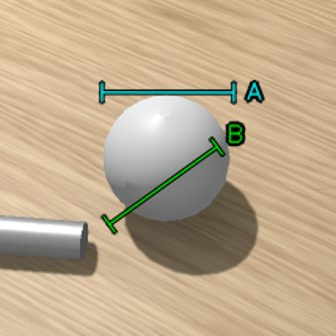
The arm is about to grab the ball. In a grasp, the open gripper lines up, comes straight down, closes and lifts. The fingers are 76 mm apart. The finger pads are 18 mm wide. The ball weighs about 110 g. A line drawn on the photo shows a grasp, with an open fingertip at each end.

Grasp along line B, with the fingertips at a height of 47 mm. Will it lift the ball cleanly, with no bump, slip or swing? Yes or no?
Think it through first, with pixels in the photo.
Open fingertips: (109, 224) and (217, 146)
Way in: a finger hits the ball at (206, 120).
Answer: No
